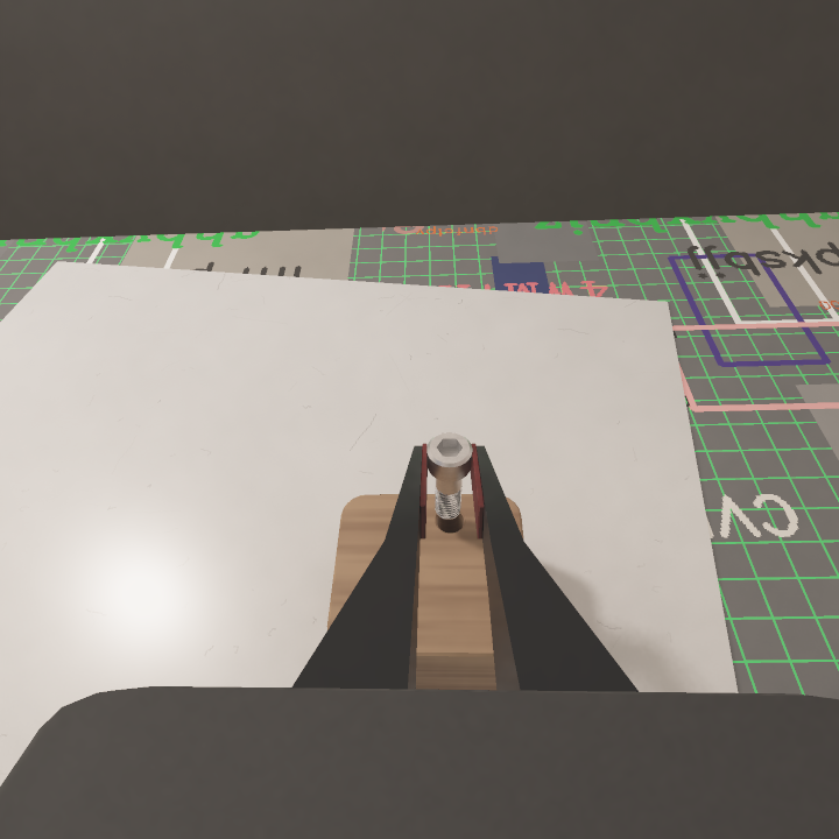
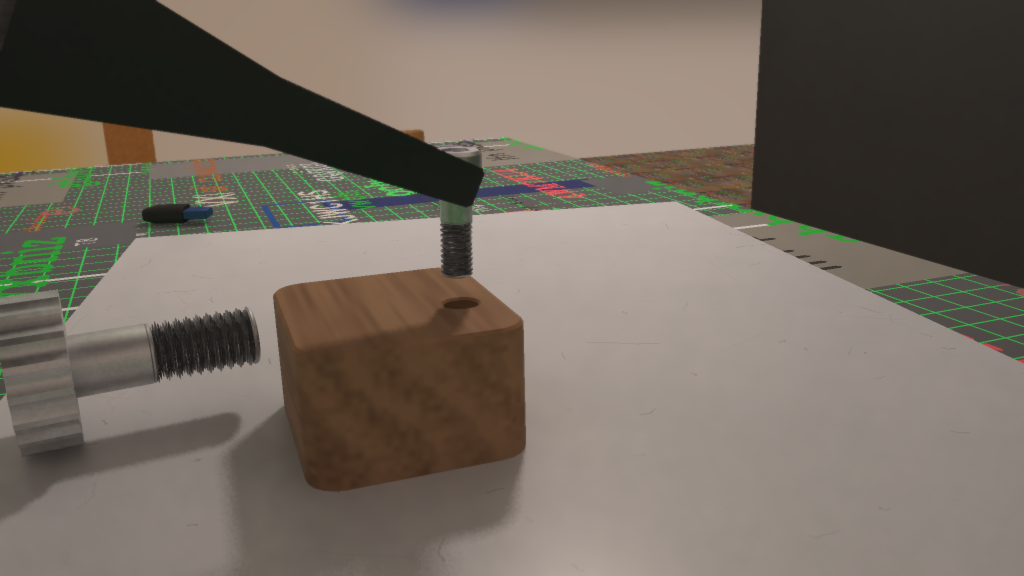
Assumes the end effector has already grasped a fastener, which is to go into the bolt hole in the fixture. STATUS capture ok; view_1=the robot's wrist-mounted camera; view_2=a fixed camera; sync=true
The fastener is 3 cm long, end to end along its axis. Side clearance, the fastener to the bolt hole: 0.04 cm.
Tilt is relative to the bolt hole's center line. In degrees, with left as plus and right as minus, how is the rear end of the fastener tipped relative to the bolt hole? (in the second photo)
-2°
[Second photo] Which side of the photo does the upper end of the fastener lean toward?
The right.
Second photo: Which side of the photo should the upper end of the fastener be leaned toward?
The left.
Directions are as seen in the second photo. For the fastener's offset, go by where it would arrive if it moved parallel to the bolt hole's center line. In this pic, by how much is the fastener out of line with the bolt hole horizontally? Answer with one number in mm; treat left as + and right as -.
+0.6 mm
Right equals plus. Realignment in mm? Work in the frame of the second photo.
0.6 mm
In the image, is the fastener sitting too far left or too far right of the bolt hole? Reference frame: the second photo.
Left
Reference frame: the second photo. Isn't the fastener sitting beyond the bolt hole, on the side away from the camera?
Yes
